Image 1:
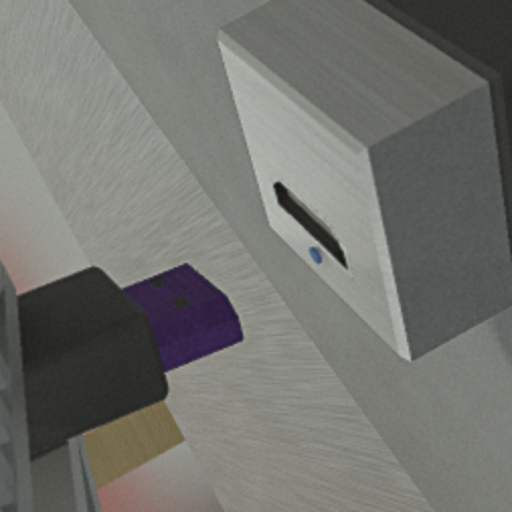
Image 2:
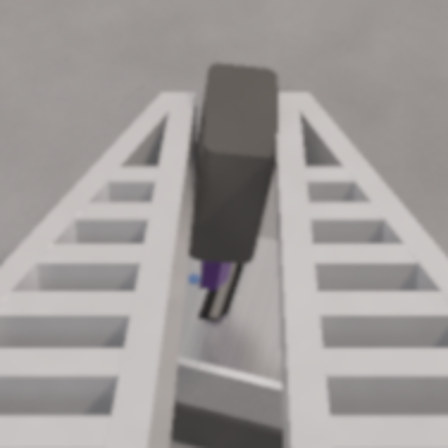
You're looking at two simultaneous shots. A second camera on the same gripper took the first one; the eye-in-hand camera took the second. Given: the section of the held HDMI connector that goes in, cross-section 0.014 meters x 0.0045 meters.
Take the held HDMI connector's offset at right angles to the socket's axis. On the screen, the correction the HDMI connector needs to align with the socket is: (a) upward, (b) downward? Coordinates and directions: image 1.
(a) upward

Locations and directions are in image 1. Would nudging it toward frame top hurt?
No

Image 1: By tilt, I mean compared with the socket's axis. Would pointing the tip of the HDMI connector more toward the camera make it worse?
No

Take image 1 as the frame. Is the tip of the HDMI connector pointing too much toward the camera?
No

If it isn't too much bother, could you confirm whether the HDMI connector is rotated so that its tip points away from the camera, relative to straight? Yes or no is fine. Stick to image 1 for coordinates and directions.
Yes

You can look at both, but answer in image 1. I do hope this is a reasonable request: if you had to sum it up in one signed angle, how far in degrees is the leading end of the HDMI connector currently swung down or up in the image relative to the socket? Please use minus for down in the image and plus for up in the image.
-7°

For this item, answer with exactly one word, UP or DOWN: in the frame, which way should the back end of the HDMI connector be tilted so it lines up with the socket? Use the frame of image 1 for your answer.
DOWN

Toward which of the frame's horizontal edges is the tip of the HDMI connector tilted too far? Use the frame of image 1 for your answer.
Toward the bottom edge

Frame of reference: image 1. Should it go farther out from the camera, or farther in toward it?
Farther out from the camera, 2 mm.
